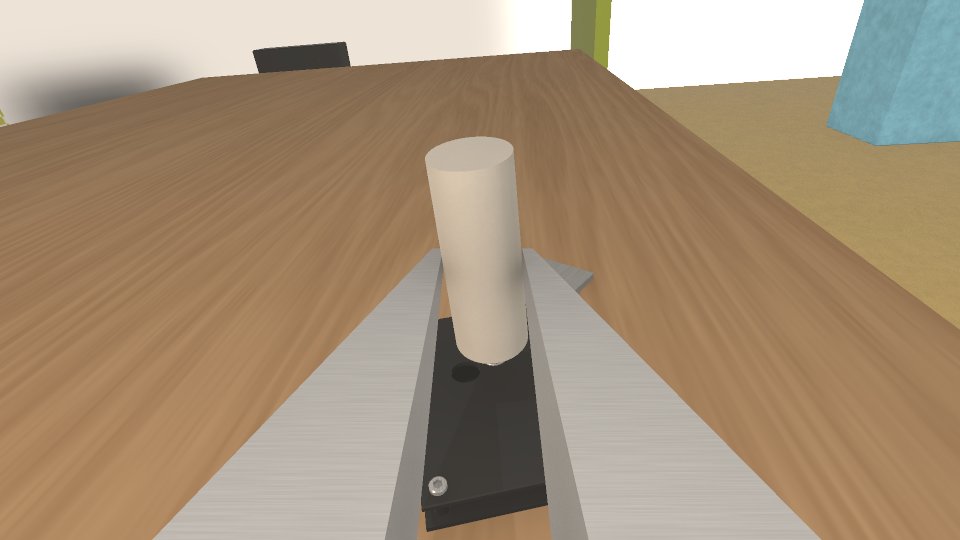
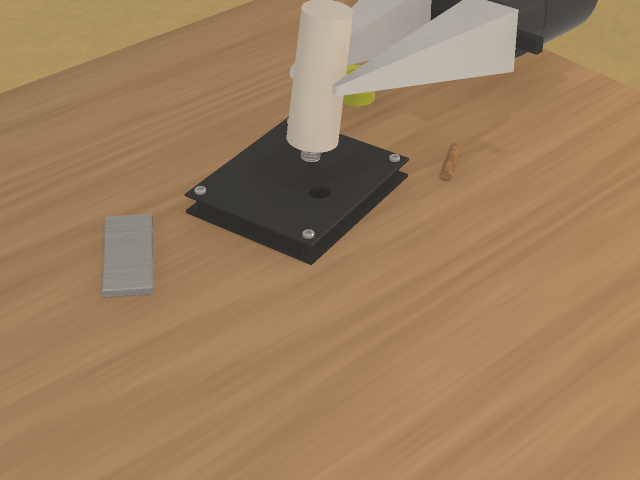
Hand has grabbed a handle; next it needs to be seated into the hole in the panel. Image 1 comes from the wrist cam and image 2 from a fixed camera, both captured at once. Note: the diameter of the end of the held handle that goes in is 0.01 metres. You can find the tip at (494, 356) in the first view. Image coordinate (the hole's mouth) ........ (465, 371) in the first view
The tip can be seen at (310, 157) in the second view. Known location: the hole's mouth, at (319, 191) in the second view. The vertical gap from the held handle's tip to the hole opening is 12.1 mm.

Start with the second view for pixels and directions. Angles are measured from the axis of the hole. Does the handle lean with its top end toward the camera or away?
away
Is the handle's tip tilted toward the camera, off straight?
Yes.
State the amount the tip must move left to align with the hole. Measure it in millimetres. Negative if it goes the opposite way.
-4.7
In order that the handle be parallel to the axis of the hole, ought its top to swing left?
Yes
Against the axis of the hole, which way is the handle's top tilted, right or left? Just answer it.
Right
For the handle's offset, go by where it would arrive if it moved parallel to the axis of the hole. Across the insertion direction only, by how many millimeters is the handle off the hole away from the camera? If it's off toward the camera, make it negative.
+12.3 mm
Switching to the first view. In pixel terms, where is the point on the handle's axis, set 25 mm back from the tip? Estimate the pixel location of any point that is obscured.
(487, 304)
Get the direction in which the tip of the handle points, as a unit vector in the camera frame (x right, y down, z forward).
[0.10, 0.80, 0.59]
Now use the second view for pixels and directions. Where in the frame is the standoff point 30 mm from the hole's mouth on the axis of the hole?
(320, 140)
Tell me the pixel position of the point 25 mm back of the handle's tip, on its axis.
(315, 112)
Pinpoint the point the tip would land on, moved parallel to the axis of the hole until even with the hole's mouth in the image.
(310, 177)
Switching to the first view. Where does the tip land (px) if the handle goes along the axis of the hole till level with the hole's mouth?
(496, 380)
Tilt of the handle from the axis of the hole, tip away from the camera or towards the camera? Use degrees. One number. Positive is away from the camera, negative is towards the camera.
+5.6
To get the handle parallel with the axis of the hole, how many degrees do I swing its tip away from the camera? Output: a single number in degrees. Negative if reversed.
-5.6
